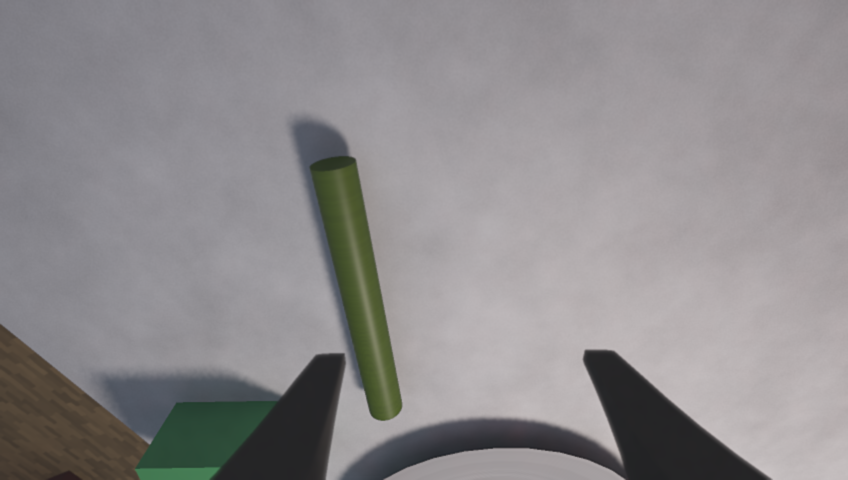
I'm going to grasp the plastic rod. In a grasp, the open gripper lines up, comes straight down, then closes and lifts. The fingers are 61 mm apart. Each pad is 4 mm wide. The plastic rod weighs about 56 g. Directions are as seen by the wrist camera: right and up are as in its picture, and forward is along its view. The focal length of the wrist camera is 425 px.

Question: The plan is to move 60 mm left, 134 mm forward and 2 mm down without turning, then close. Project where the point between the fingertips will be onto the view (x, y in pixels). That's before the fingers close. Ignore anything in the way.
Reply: (336, 295)

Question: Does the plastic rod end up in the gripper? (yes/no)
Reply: yes
